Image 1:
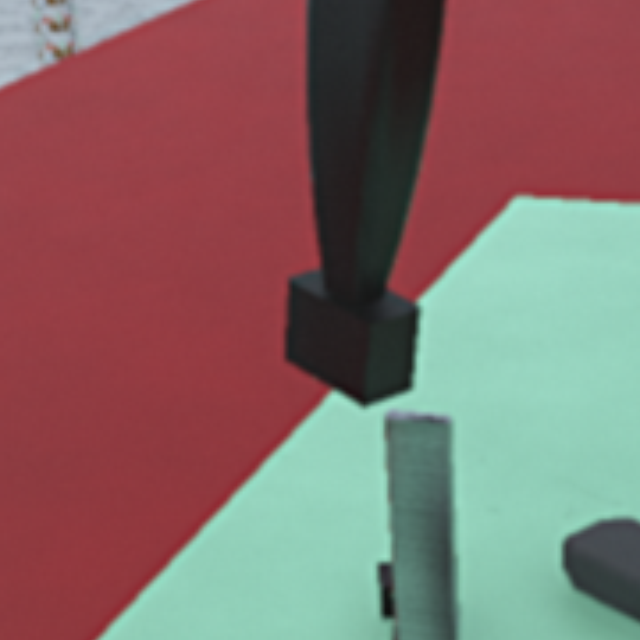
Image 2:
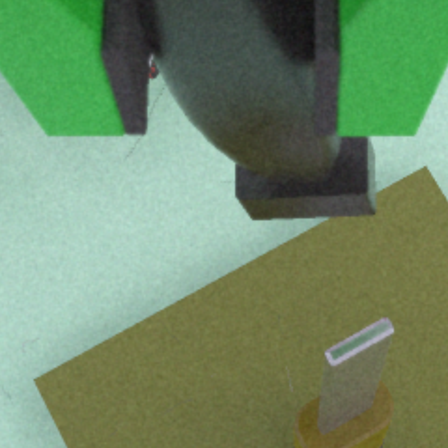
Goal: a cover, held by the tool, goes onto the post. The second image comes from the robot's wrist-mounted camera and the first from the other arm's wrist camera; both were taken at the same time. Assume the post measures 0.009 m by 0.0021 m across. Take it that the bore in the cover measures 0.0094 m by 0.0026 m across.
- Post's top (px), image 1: (417, 413)
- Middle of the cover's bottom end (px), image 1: (347, 375)
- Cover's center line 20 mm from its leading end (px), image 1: (359, 219)
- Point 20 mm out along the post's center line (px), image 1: (410, 267)
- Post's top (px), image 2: (359, 340)
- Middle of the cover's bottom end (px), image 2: (312, 184)
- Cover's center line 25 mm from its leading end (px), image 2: (284, 127)
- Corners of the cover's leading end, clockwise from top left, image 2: (250, 154), (374, 148), (376, 215), (250, 221)
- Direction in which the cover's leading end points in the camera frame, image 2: [0.12, 0.33, 0.94]
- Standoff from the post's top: 12.4 mm
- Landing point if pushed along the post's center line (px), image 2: (311, 213)
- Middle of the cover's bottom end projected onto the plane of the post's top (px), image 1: (353, 468)

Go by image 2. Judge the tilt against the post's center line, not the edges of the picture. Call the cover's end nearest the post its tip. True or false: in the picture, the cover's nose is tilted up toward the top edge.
True

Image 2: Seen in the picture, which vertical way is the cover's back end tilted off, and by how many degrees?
Down, 3°

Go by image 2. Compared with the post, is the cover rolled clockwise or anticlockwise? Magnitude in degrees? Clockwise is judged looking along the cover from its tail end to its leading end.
29 degrees clockwise

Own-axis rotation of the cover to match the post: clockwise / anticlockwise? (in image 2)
Anticlockwise

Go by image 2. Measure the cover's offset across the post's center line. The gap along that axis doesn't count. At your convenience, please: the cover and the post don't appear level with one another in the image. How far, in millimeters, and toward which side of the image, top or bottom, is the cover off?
Toward the top, 15.9 mm

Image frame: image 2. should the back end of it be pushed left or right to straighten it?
right

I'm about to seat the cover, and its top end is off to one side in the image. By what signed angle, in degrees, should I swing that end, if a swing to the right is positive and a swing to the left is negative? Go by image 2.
8°

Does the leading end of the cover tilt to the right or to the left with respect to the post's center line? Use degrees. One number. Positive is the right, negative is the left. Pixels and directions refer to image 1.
-7

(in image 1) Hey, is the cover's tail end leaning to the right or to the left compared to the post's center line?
Right
